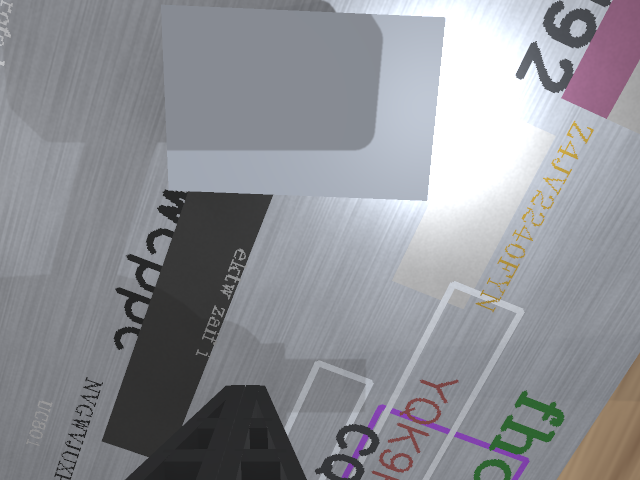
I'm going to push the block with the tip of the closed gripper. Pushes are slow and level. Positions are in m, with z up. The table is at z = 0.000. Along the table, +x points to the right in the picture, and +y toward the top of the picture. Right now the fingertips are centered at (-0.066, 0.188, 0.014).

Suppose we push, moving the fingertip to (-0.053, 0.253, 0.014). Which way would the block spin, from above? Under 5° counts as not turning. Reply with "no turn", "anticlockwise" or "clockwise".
no turn
